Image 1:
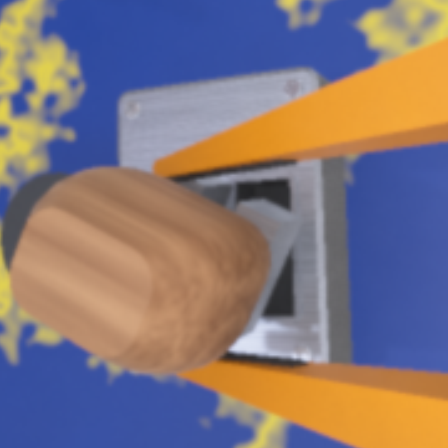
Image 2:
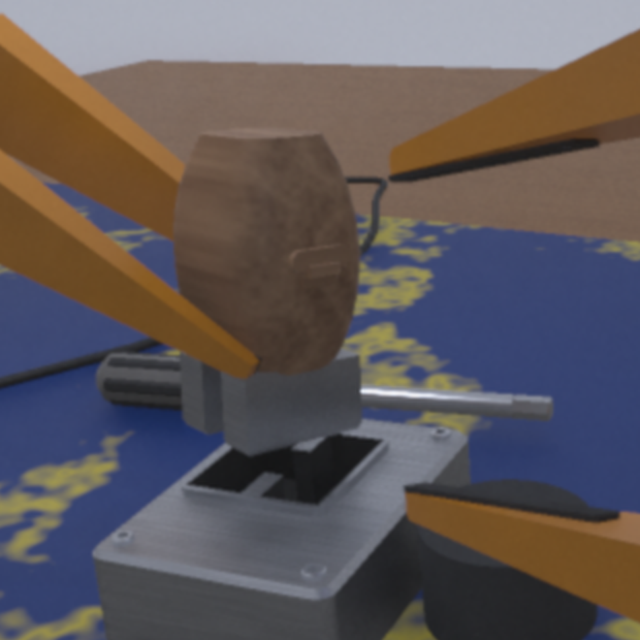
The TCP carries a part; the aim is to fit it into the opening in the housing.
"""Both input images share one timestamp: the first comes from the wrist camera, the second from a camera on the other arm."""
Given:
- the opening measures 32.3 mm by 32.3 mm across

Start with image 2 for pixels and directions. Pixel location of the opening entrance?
(287, 461)
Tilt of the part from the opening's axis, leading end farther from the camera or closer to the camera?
closer
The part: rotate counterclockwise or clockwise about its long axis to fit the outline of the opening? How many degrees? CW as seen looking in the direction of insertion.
28.4 deg counterclockwise
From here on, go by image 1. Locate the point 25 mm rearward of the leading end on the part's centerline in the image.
(179, 258)
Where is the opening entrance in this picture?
(227, 249)
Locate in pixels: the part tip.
(226, 247)
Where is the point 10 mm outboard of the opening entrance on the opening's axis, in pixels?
(211, 248)
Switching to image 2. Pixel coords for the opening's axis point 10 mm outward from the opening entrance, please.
(283, 419)
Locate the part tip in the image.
(271, 426)
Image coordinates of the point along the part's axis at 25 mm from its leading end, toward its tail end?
(267, 314)
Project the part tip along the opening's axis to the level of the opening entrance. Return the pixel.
(275, 460)
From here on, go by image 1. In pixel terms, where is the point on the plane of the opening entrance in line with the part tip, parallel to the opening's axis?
(239, 248)
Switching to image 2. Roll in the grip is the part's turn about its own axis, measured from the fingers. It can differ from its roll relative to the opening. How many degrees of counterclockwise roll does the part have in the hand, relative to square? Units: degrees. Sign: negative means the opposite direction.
-28.5
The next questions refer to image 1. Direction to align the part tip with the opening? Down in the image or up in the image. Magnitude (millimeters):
0.4 mm down
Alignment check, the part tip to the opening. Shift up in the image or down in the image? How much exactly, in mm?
0.4 mm down
